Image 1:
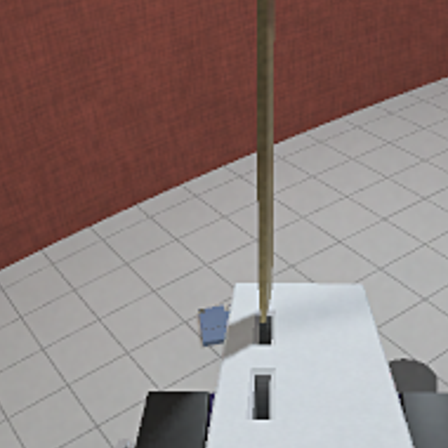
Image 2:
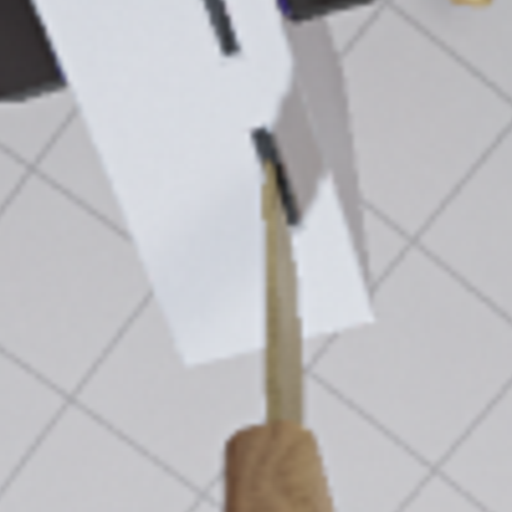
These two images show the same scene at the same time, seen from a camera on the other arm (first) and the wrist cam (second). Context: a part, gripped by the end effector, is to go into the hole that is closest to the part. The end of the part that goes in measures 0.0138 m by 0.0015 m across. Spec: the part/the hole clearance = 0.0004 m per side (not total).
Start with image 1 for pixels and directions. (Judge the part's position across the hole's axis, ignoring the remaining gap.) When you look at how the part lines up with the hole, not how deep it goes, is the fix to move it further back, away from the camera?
No
